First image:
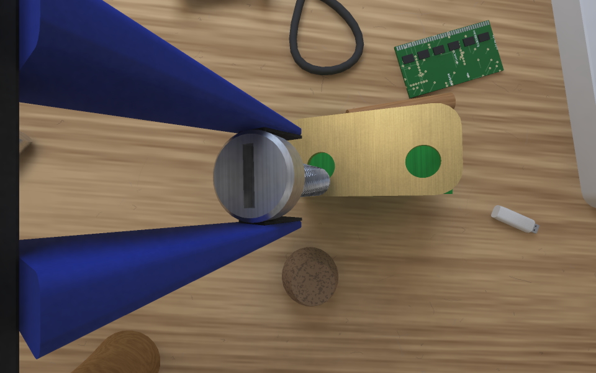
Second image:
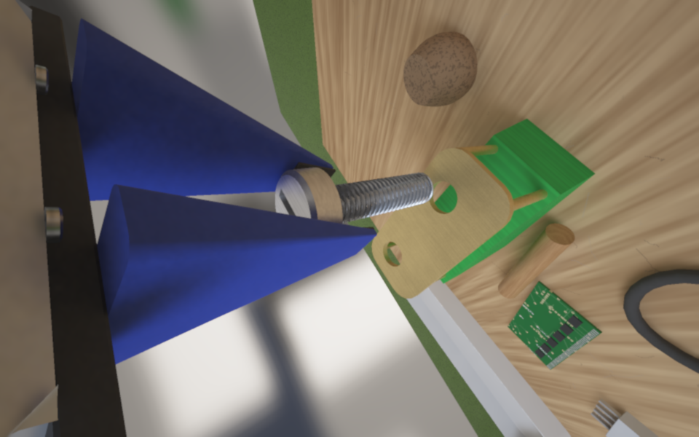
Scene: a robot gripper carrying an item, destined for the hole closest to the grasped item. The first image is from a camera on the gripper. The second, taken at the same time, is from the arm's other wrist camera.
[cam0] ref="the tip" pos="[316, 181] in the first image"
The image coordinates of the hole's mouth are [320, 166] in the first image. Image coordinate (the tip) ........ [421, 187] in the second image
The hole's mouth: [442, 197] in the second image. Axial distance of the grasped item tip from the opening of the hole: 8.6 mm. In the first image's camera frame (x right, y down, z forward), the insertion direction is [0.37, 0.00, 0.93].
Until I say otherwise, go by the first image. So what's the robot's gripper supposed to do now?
Shift the item 0.009 m up in the image and 0.002 m away from the camera. Then push it straight in.
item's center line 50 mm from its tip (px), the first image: [277, 178]
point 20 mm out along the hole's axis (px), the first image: [309, 163]
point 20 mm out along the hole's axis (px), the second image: [417, 204]
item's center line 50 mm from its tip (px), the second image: [341, 203]
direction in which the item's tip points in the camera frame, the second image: [0.79, -0.19, 0.59]
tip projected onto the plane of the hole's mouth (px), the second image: [431, 185]
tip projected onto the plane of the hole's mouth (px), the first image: [321, 181]

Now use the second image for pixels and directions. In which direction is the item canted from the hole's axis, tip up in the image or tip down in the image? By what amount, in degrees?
0°
